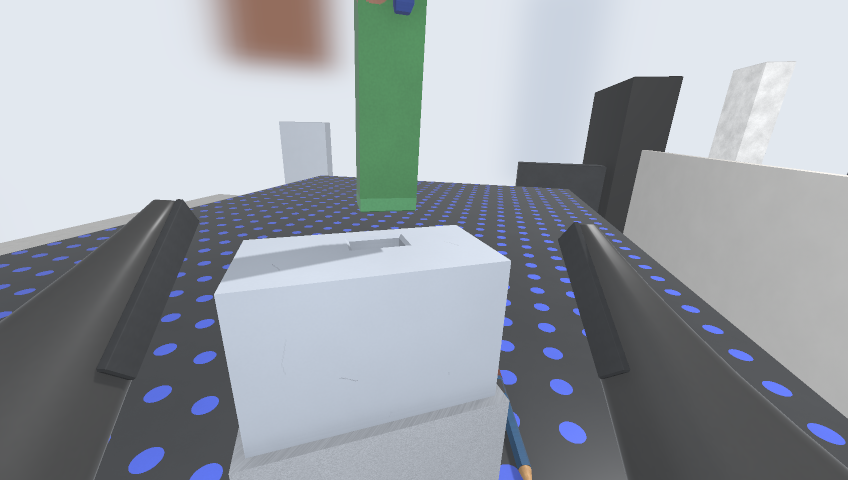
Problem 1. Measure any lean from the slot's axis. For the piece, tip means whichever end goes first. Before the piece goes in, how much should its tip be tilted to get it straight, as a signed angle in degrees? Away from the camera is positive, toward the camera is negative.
-3°
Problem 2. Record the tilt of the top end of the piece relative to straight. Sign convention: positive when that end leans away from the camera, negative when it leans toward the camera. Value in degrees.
-3°
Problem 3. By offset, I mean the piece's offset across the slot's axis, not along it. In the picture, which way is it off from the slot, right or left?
right
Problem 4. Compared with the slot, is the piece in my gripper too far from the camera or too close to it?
It's too close to the camera.
